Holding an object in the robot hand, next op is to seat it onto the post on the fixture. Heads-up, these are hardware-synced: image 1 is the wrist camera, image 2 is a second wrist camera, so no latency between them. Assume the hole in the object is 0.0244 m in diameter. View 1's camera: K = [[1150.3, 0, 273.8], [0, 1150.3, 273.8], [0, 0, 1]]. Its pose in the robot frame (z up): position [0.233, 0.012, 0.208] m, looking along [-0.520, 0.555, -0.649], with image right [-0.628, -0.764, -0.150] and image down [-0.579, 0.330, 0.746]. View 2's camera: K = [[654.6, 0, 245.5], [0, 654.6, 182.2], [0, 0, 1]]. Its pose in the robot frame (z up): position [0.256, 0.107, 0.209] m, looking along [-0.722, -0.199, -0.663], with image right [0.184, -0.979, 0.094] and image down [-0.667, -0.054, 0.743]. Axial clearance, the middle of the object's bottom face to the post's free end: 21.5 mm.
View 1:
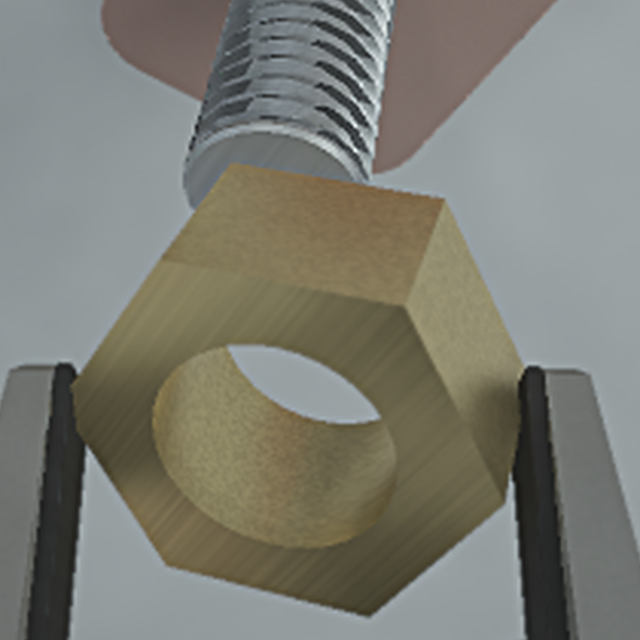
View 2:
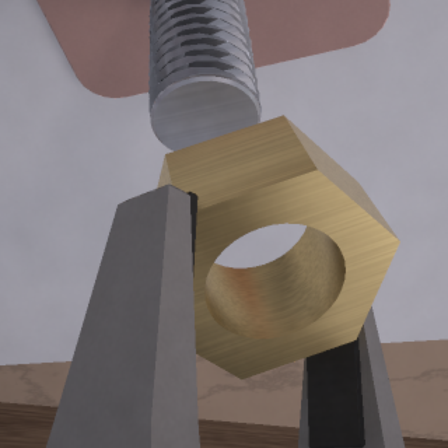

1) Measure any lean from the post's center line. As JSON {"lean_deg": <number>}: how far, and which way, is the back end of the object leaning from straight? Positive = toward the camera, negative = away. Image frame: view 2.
{"lean_deg": 17}

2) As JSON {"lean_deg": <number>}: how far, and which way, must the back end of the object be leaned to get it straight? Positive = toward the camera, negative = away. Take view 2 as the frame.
{"lean_deg": -17}

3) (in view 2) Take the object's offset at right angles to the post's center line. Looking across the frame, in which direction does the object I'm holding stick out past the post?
To the right.

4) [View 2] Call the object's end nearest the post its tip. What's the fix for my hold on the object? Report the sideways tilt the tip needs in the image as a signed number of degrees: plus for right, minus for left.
8°

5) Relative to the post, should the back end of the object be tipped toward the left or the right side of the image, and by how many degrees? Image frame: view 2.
Toward the left side, 8 degrees

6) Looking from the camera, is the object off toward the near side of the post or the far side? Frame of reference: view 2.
Far side

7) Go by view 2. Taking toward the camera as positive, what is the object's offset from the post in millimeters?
-6.3 mm
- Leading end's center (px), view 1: [325, 334]
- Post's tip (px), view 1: [273, 197]
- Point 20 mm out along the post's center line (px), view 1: [246, 322]
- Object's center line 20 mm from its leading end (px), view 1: [273, 448]
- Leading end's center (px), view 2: [250, 217]
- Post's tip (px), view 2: [206, 121]
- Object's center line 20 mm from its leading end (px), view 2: [275, 282]
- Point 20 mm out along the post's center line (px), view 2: [212, 194]
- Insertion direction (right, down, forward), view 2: [-0.09, -0.74, 0.66]
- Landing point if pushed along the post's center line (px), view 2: [240, 139]
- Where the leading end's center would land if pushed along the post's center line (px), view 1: [347, 196]

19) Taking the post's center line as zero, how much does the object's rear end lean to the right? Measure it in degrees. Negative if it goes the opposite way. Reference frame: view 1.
-10

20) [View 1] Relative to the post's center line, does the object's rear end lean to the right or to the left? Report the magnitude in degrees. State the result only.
Left, 10°
